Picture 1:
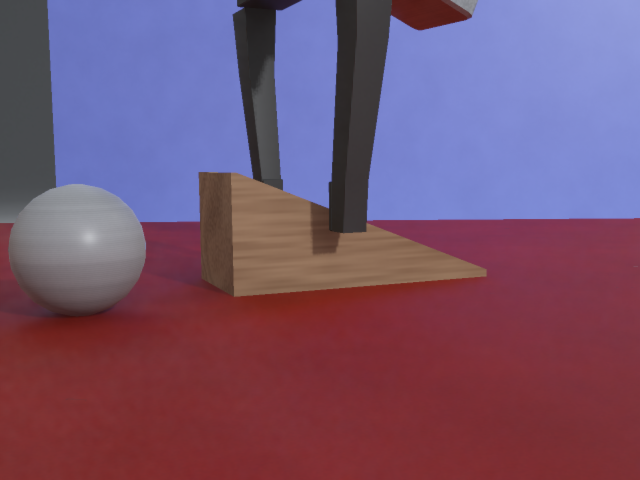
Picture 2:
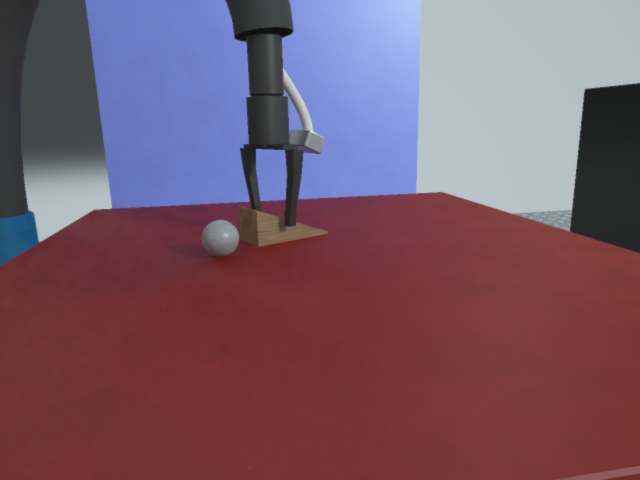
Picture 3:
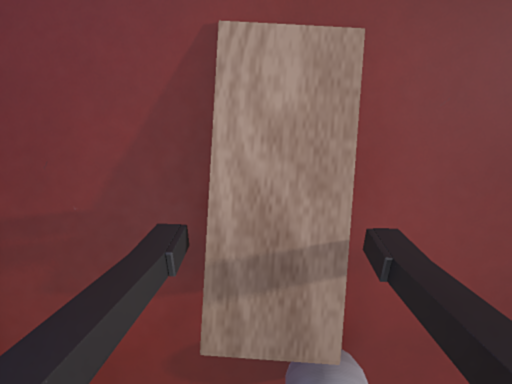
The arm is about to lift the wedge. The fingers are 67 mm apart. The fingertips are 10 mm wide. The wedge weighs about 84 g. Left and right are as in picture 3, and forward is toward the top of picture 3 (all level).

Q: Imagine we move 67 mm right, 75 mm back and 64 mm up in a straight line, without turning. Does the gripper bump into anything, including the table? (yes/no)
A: yes
